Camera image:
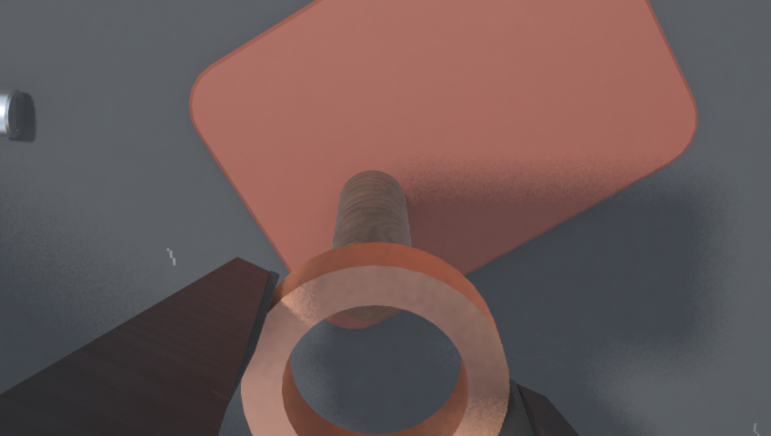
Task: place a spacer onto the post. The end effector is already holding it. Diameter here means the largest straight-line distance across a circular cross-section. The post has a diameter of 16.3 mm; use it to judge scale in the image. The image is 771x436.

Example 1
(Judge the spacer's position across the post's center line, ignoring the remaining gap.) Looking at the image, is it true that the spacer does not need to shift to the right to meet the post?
Yes
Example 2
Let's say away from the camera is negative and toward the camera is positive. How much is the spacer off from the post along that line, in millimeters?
-5.5 mm
